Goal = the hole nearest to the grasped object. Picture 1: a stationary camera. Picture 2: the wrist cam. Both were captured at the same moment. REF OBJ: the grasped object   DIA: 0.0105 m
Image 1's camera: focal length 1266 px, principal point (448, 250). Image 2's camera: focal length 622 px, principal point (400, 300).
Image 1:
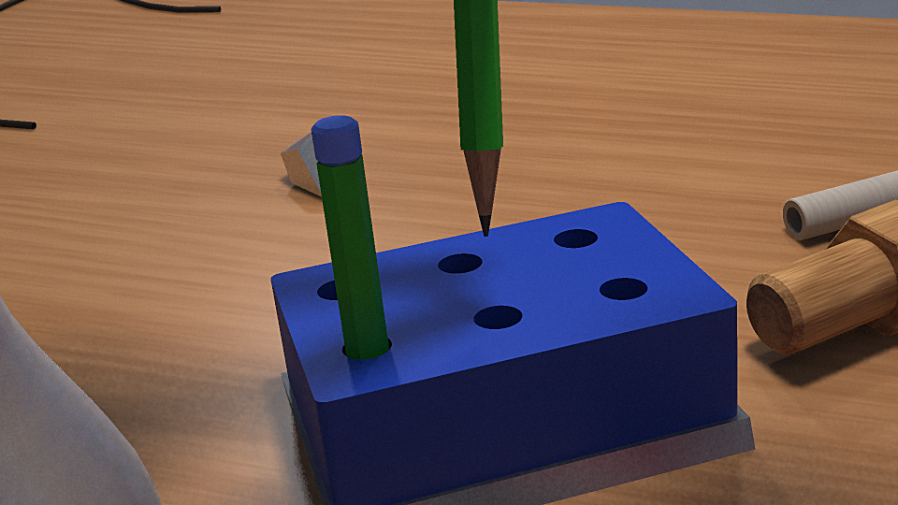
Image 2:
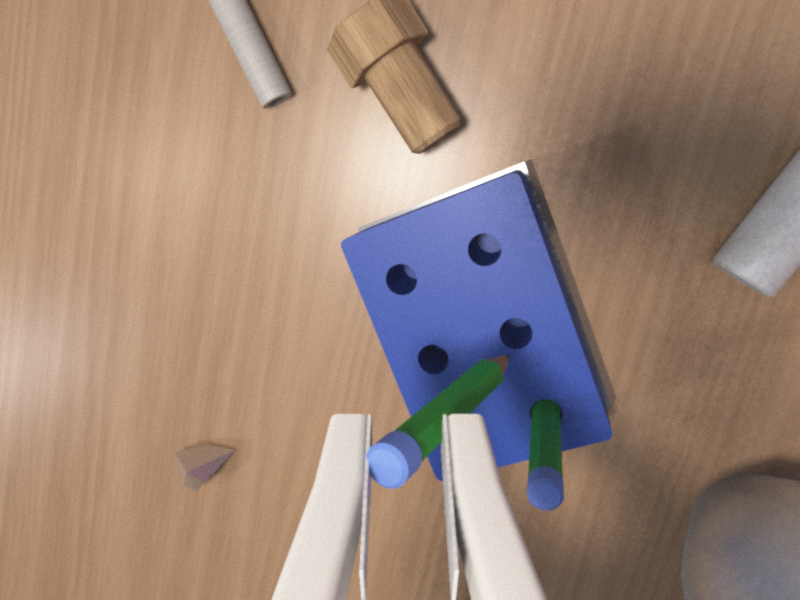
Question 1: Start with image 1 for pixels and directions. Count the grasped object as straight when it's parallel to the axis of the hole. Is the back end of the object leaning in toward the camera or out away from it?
away
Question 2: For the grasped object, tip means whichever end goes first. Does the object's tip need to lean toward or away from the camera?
It needs to lean away from the camera.
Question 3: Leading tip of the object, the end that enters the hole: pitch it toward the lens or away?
Away
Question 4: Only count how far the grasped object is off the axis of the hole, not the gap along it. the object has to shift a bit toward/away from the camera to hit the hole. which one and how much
toward, 1.3 mm
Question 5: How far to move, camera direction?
1.3 mm toward the camera.
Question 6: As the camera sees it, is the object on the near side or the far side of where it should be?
the far side
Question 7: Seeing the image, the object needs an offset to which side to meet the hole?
The right
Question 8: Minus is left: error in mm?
-1.0 mm
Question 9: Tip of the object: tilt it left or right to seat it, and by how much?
Right by 3°
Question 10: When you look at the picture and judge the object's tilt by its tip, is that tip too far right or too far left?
The tip is too far left.
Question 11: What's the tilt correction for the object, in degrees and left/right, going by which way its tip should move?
3° right
